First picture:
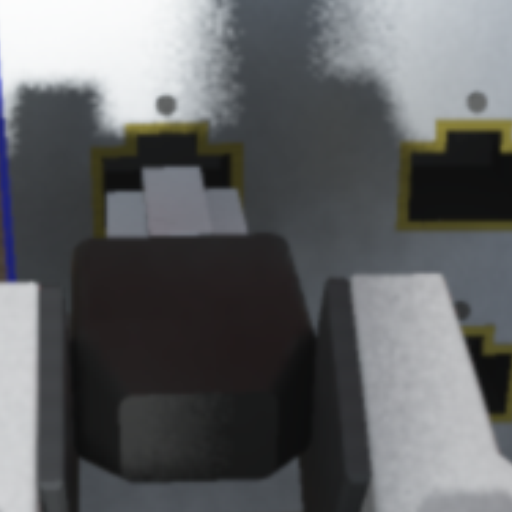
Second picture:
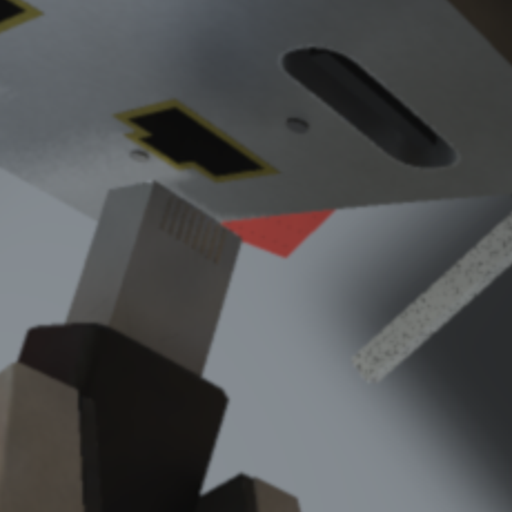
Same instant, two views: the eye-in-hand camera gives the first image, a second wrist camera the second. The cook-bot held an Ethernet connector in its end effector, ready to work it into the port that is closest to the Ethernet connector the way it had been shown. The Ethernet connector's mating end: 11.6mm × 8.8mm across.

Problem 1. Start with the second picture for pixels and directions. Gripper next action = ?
It's lined up and straight, so guide it straight in.
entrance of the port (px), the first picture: [167, 190]
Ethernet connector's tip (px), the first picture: [171, 223]
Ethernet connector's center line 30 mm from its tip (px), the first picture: [193, 389]
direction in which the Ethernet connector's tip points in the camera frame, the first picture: [0.03, -0.55, 0.84]
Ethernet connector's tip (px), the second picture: [176, 211]
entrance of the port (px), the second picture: [196, 143]
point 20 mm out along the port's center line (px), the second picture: [138, 333]
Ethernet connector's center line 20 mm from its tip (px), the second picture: [114, 410]
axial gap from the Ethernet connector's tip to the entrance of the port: 8 mm
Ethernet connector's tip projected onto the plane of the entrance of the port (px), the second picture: [197, 142]
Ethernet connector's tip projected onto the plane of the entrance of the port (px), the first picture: [168, 192]
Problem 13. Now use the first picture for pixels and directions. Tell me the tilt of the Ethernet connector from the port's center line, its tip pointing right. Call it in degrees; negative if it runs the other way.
0
